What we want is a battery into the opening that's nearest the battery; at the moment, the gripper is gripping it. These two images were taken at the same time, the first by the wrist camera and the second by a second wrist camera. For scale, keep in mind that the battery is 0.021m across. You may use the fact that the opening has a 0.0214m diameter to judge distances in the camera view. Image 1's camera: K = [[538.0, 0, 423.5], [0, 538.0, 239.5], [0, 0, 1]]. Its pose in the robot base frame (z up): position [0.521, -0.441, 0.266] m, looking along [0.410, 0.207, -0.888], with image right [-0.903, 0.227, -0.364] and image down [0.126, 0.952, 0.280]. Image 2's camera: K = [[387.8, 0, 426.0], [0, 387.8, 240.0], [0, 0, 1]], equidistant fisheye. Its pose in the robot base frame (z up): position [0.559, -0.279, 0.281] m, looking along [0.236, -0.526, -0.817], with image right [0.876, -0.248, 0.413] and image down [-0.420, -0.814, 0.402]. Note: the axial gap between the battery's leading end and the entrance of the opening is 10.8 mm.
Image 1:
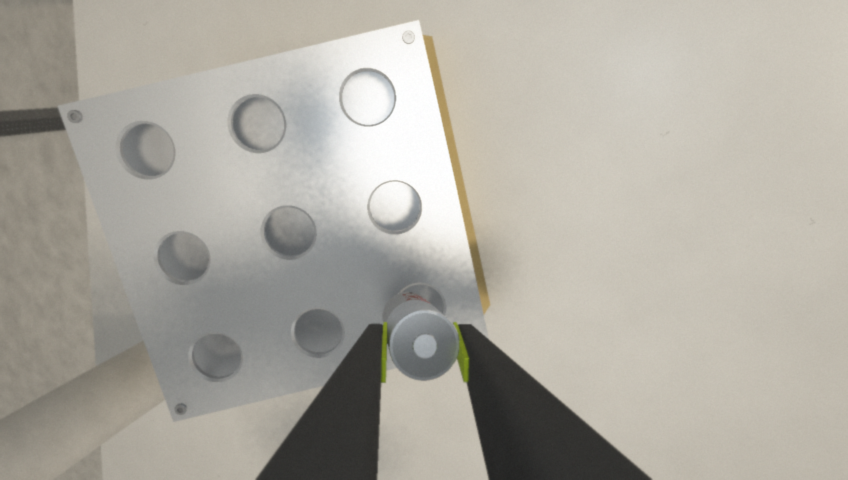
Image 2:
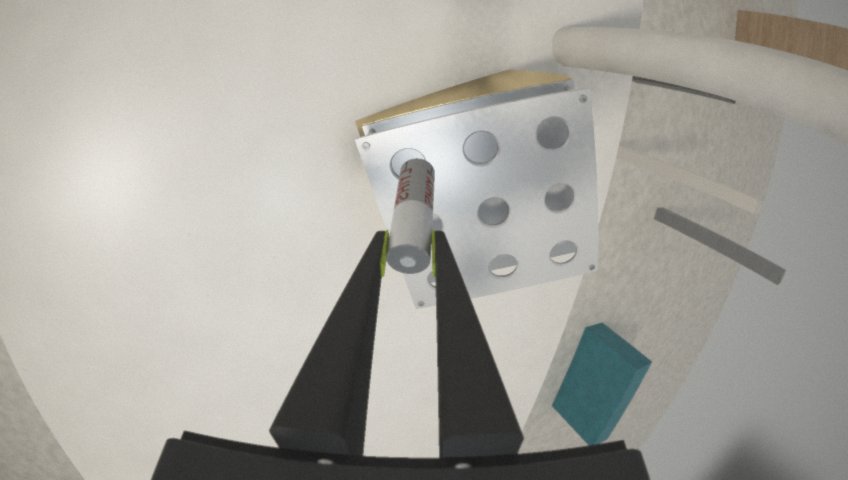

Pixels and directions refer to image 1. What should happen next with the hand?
Tilt the battery's tail end 4.2° left and 12.3° to the far side, pivoting on its tip. Shift the battery 6 mm right and 1 mm to the far side. Then slide it straight in.
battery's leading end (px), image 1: x=407, y=316
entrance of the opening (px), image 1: x=419, y=308
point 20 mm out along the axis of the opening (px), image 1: x=422, y=324
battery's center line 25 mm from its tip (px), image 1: x=412, y=324
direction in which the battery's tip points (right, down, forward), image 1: [-0.10, 0.02, 0.99]
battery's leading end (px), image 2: x=417, y=172
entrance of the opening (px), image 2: x=408, y=165
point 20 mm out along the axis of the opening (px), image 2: x=407, y=178
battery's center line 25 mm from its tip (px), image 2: x=414, y=198
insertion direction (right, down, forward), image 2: [0.00, -0.54, 0.84]
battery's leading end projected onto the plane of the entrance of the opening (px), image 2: x=418, y=165
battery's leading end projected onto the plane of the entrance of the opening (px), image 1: x=406, y=308
